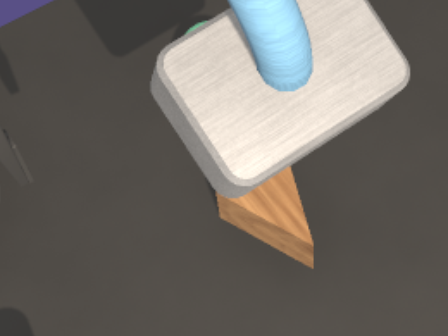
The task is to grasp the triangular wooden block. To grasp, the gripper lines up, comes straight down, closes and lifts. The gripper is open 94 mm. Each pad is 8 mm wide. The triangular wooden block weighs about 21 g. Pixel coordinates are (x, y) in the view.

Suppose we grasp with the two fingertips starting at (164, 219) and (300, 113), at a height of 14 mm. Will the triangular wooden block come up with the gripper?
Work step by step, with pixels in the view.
Way in: clear.
Between the pads: nothing. They close 9 mm to the side of it.
Answer: No
